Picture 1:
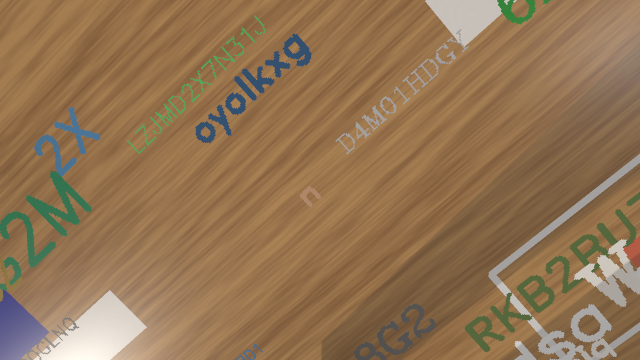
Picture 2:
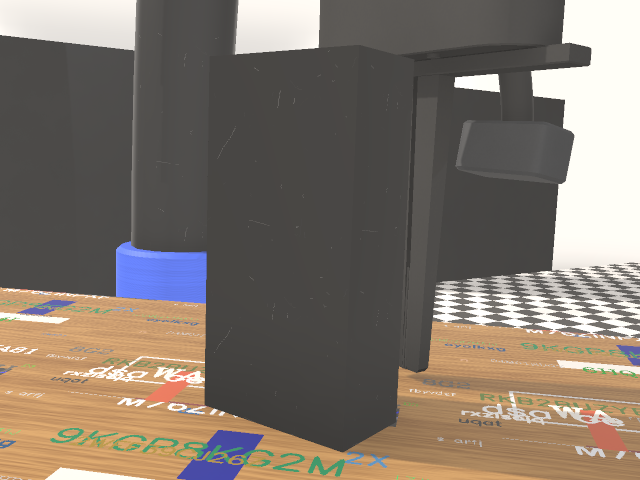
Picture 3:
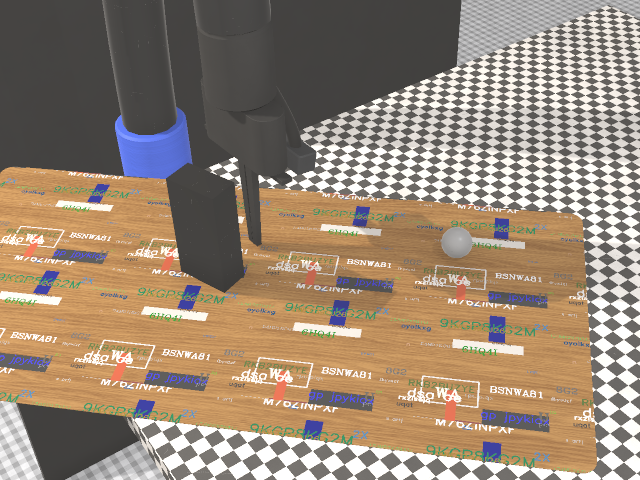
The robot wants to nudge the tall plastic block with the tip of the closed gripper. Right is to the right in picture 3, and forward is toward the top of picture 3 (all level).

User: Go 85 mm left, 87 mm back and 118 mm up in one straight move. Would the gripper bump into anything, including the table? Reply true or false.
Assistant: true
